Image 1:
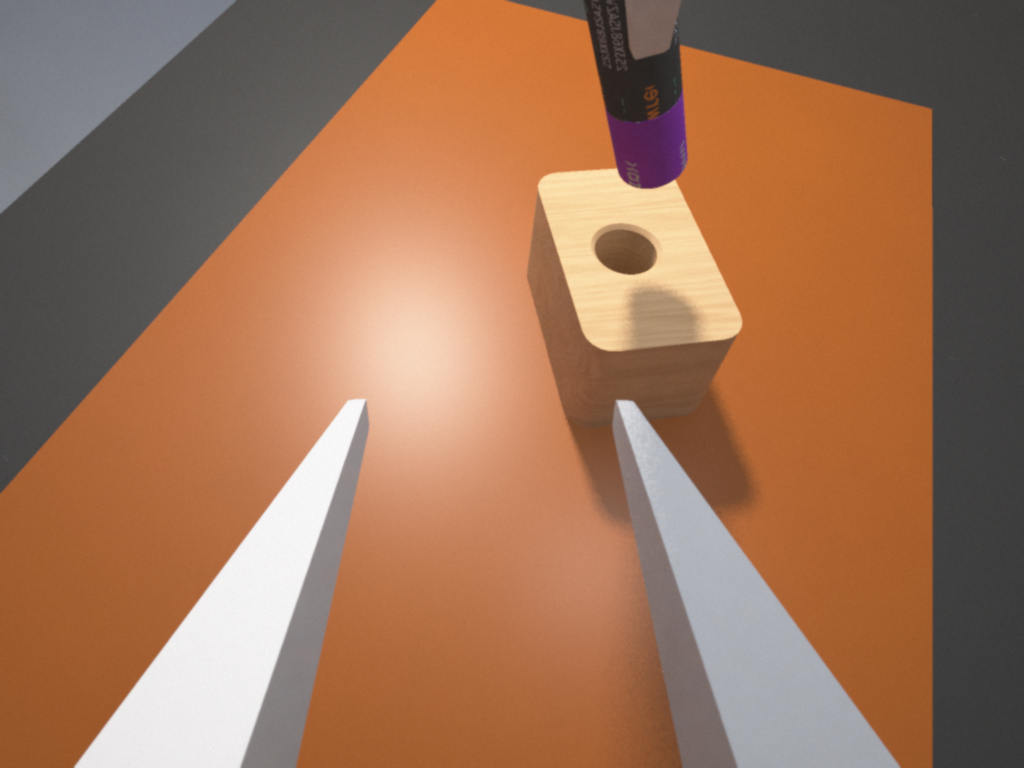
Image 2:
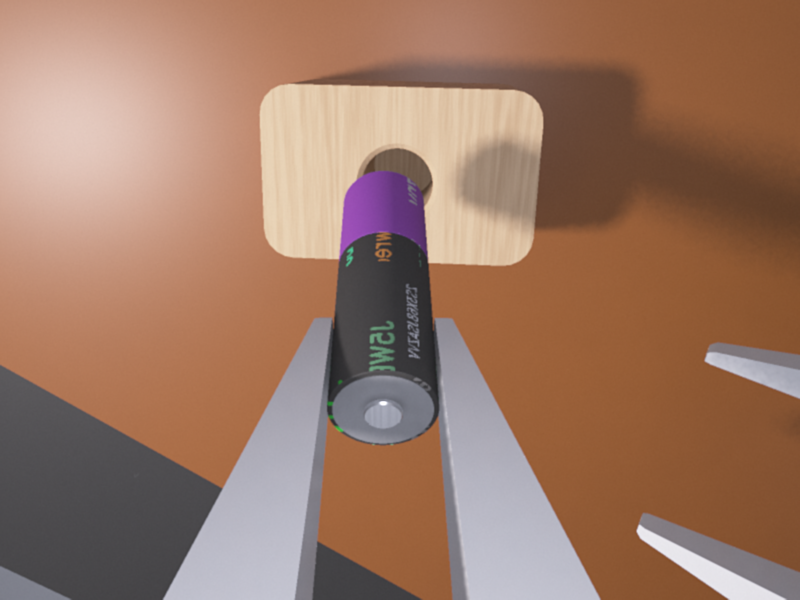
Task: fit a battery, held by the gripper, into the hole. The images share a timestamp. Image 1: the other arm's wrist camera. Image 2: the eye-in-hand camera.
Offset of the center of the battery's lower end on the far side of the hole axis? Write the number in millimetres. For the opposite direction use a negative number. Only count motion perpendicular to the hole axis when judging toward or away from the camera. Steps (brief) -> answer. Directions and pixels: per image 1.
Tip at x=651, y=162, hole at x=626, y=248
Gap along the axis ≈ 34.7 mm
Pushed straight in, it lands at x=627, y=246
Its miss has a component of 2.4 px further from the camera
Scale that way ≈ 2.01 px/mm
Offset = 2.4 / 2.01 = 1.2 mm
=> 1.2

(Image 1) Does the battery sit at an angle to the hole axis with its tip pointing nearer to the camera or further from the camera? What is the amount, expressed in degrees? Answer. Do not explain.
15 degrees further

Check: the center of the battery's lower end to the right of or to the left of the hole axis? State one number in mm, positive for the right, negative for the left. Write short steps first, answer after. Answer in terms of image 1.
Tip at x=651, y=162, hole at x=626, y=248
Gap along the axis ≈ 34.7 mm
Pushed straight in, it lands at x=627, y=246
Its miss has a component of 0.2 px to the right
Scale that way ≈ 2.92 px/mm
Offset = 0.2 / 2.92 = 0.1 mm
=> 0.1
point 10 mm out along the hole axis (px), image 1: x=633, y=226
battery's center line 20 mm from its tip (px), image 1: x=645, y=112
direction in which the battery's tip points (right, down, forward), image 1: [0.28, 0.41, 0.87]
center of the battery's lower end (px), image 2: x=383, y=205
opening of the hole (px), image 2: x=396, y=185
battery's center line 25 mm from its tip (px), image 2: x=383, y=264
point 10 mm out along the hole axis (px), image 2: x=394, y=190
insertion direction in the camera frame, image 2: [0.06, -0.32, 0.94]
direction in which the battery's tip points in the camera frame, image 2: [-0.02, -0.65, 0.76]
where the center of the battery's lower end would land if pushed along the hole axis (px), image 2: x=393, y=182
